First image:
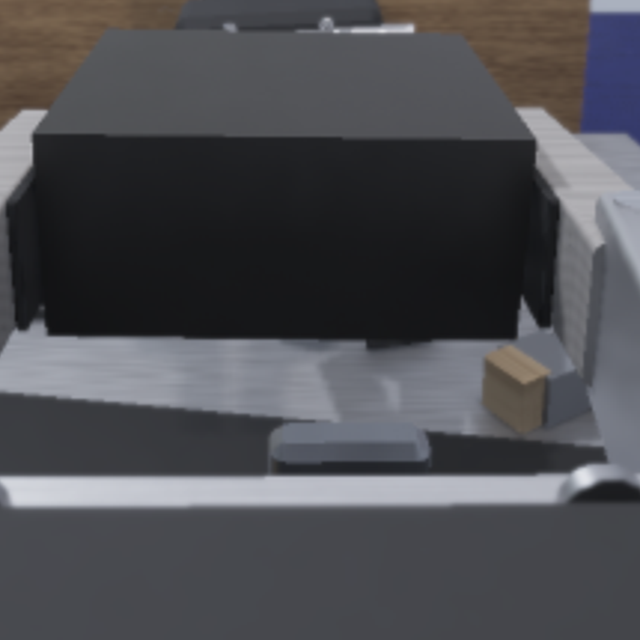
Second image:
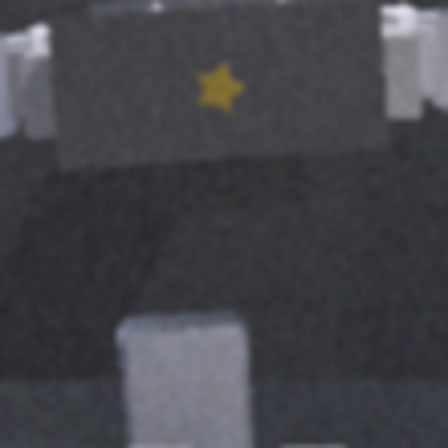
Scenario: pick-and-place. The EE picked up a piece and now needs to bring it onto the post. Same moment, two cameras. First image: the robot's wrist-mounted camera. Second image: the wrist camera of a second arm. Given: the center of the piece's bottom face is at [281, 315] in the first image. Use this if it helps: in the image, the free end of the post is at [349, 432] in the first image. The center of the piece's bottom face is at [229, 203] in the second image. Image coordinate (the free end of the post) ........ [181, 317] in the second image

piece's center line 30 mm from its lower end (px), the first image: [284, 129]
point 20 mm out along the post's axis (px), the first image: [351, 320]
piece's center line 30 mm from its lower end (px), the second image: [218, 50]
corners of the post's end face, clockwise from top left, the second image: [128, 317], [235, 311], [235, 318], [126, 324]
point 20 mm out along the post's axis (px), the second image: [174, 219]
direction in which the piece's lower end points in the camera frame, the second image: [0.07, 0.95, 0.31]
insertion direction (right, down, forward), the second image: [0.05, 0.94, 0.35]
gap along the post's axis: 22.2 mm
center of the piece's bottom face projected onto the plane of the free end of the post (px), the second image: [235, 312]
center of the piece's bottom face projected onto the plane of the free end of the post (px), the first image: [281, 441]
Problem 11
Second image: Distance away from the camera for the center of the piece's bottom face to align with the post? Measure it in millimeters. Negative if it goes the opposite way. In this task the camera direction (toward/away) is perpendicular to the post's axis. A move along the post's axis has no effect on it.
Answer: -1.7
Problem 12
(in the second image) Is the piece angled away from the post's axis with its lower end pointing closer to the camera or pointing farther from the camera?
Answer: closer
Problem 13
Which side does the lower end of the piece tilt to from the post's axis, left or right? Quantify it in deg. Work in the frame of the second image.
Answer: right, 1 deg
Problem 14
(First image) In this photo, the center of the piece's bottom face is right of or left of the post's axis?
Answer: left
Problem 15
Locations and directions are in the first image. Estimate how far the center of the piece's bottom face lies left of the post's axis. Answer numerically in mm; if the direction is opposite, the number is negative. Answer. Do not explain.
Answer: 10.8
